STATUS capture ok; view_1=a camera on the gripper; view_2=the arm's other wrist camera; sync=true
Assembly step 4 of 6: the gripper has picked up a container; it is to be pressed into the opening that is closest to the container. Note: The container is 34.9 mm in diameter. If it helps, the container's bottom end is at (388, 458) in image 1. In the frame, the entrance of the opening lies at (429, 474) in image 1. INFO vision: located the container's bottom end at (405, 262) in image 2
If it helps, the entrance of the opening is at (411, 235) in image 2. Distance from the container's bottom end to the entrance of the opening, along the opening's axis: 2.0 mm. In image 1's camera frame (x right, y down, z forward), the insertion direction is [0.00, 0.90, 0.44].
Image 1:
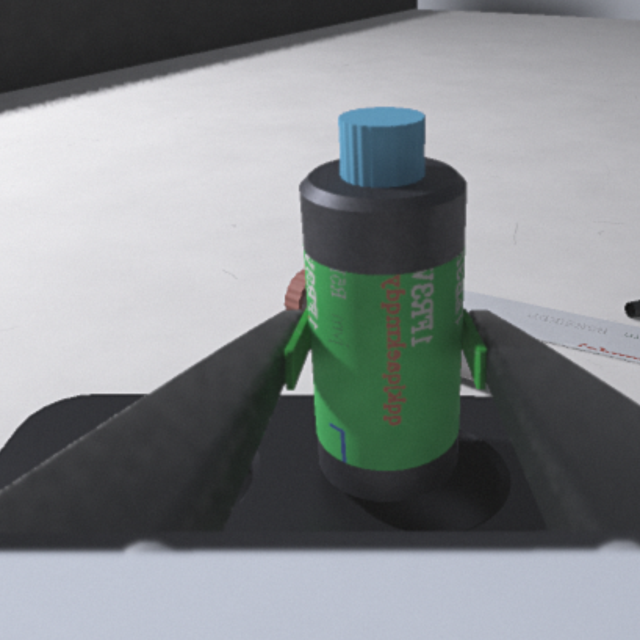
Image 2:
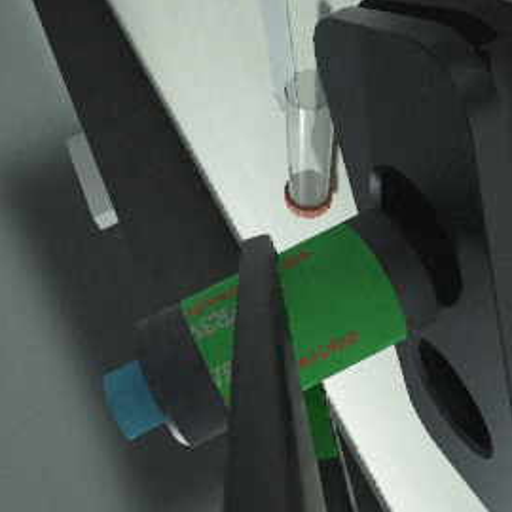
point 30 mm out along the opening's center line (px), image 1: (433, 372)
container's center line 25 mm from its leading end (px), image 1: (386, 375)
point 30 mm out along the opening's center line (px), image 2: (308, 285)
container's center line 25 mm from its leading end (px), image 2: (323, 303)
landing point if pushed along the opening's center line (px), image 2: (411, 259)
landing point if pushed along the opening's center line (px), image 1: (388, 464)
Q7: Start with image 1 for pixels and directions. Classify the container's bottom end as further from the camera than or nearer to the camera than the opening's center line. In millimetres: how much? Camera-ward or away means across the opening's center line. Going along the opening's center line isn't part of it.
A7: 3.2 mm further
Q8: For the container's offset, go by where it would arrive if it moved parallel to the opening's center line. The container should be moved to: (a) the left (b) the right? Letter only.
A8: b
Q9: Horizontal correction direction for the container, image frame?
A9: right
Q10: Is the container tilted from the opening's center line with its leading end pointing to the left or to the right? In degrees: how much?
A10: 1.0° right
